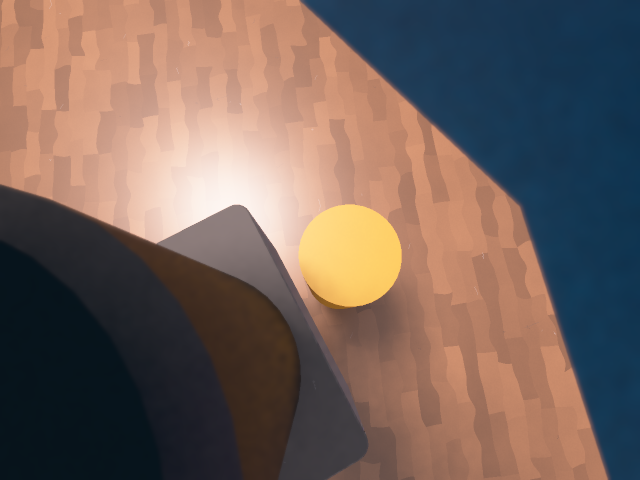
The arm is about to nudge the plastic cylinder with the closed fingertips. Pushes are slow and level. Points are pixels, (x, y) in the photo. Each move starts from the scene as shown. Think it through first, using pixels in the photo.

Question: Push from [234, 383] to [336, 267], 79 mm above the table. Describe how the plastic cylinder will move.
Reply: Center of mass: [343, 267]
The push is 79 mm up, and the edge of the base is 19 mm past the center of mass.
Tipping takes table friction over about 0.2, and most tables have more.
Answer: It starts to tip over.

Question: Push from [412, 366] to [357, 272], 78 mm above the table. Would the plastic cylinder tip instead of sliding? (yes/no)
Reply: Center of mass: [343, 267]
The push is 78 mm up, and the edge of the base is 19 mm past the center of mass.
Tipping takes table friction over about 0.2, and most tables have more.
Answer: yes
